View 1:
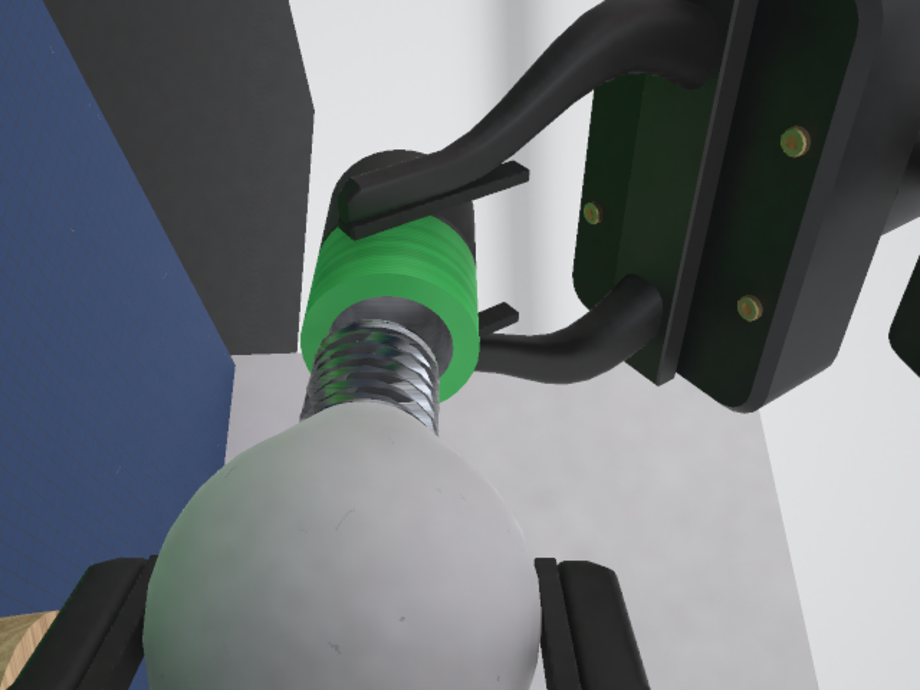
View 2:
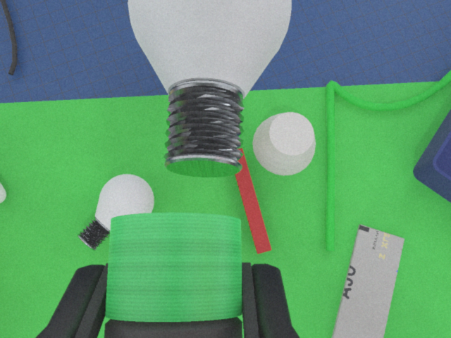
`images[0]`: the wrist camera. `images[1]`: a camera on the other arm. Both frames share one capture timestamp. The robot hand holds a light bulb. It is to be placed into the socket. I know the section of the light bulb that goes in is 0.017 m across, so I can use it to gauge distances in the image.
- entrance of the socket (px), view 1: (390, 347)
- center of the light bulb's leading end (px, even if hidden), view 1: (376, 368)
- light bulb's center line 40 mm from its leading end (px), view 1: (346, 624)
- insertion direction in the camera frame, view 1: [-0.01, -0.62, 0.79]
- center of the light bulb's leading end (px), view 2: (203, 169)
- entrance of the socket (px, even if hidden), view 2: (176, 221)
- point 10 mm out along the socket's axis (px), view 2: (177, 172)
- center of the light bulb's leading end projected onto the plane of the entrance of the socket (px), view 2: (202, 221)
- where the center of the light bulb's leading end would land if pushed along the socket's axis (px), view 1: (381, 319)
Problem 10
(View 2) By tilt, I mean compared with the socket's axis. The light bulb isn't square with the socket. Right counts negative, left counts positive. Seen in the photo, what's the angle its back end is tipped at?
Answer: -2.1°
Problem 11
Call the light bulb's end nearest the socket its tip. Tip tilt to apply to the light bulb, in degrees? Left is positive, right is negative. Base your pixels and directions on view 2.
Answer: -2.1°
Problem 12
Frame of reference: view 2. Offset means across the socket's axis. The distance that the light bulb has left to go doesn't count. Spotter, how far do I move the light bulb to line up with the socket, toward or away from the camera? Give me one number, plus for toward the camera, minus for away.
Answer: +0.6 mm
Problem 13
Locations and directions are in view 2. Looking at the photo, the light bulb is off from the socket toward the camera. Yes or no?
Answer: No
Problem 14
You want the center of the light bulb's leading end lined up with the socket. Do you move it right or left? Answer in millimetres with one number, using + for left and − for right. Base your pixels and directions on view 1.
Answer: -1.6
